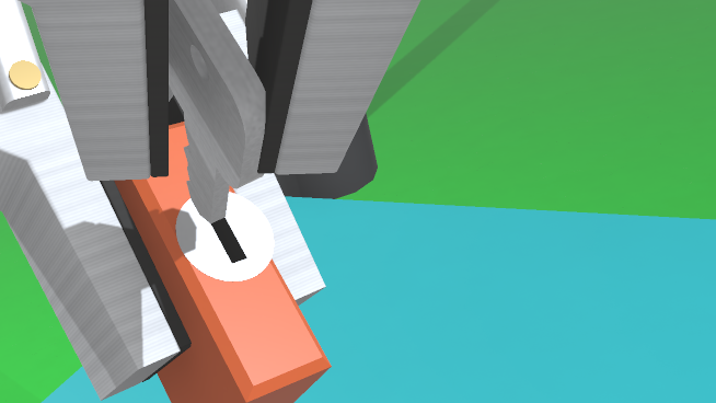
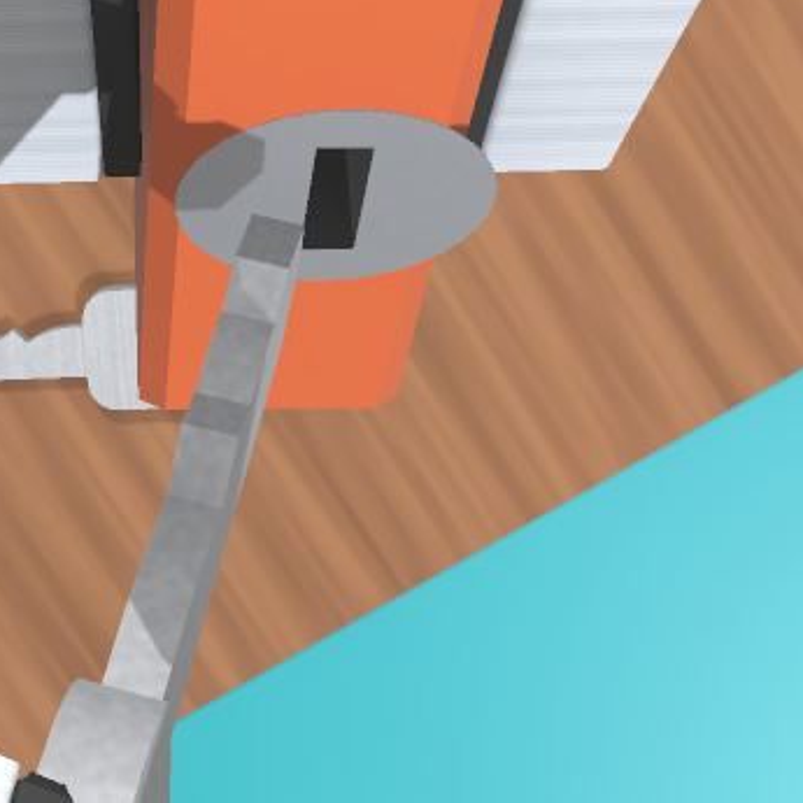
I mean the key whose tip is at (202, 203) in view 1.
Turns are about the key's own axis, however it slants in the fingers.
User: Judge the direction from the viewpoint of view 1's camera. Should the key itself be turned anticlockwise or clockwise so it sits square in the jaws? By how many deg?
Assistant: 25° clockwise

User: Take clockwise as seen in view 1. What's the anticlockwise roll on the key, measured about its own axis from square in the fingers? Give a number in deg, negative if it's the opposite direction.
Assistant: +25

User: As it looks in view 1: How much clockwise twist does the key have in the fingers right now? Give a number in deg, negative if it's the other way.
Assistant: -25
